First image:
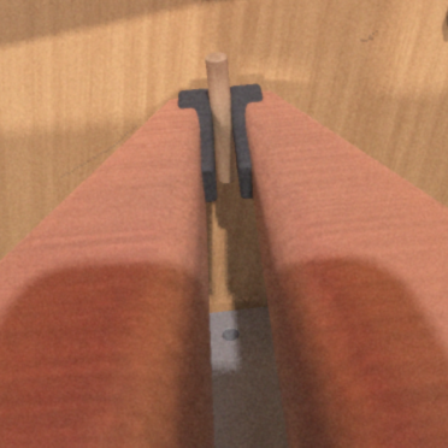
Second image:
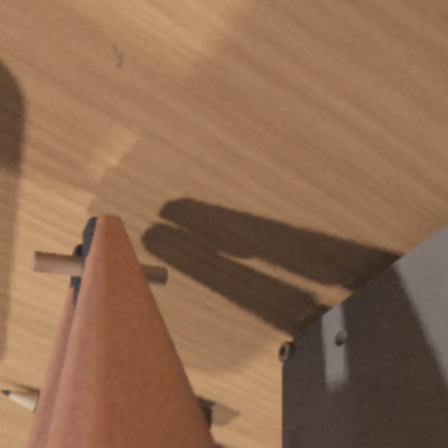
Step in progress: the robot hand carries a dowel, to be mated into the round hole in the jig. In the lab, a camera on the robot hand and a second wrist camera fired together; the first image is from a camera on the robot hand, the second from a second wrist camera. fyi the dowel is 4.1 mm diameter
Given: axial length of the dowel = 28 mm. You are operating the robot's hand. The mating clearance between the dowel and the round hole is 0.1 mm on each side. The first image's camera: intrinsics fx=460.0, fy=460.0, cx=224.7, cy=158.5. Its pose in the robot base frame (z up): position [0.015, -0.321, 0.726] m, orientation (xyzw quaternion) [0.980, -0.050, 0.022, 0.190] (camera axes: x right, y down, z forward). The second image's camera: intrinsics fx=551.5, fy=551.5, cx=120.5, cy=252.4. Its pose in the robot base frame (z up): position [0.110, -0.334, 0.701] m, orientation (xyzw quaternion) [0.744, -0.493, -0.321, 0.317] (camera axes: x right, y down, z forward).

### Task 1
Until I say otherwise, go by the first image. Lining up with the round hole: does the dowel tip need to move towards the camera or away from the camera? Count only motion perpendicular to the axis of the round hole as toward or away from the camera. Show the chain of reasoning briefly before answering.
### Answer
The first image: tip at (227, 177), round hole at (230, 334)
The second image: tip at (165, 276), round hole at (340, 336)
Let g be the gap along the axis, d the offset away from the first image's camera, and s the offset to the right in the first image
s ≈ 3.1 mm
In the first image it looks 31.8 mm out along the axis: 0.73 g + 0.68 d - 0.01 s = 31.8
In the second image it looks -0.5 mm across the axis (down is positive): -0.82 d - 0.58 s = -0.5
Solving: g = 45.1 mm, d = -1.6 mm
=> Away

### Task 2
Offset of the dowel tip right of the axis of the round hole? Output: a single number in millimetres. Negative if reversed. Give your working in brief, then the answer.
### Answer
Tip at (227, 177), round hole at (230, 334)
Gap along the axis ≈ 44.8 mm
Pushed straight in, it lands at (242, 337)
Its miss has a component of 12.0 px right
Scale that way ≈ 3.89 px/mm
Offset = 12.0 / 3.89 = 3.1 mm
=> 3.1

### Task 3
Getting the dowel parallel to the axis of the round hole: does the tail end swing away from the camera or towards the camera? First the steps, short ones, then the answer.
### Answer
If it were straight, the dowel would be seen about 66° from end-on
It's seen about 52° from end-on
Its tail end leans 66 - 52 = 14° towards the camera, so its tip points away from the camera
=> Away
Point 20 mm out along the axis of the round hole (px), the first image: (223, 269)
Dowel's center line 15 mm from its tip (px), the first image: (221, 118)
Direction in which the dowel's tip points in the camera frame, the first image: [0.08, 0.81, 0.58]
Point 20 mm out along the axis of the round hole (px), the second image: (262, 311)
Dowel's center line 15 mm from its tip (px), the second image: (97, 268)
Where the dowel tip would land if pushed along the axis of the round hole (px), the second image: (349, 337)
